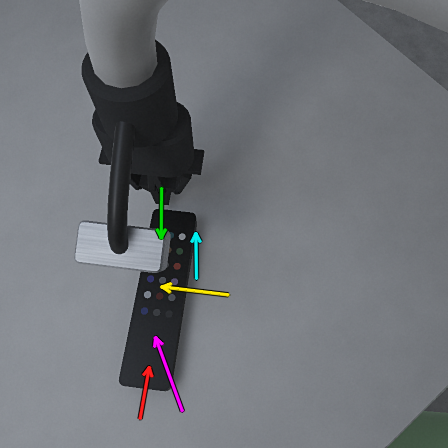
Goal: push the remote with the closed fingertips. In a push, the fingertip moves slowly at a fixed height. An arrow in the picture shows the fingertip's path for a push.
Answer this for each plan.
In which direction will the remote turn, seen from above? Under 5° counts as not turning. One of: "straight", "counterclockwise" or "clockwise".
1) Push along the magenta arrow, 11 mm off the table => clockwise
